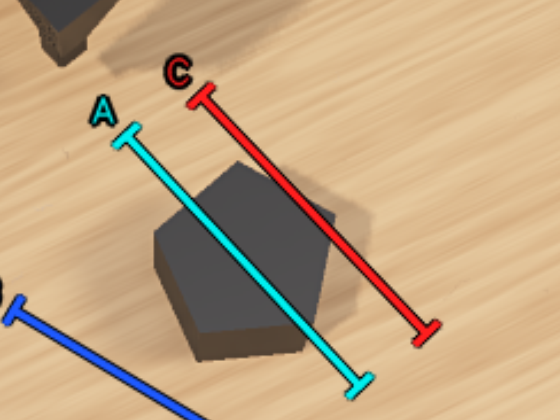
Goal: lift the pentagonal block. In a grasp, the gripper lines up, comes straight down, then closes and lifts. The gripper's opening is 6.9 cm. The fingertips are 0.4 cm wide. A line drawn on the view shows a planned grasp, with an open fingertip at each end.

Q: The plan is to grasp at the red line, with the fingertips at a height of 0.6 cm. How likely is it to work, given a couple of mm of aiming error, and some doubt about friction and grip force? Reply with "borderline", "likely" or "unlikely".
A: unlikely
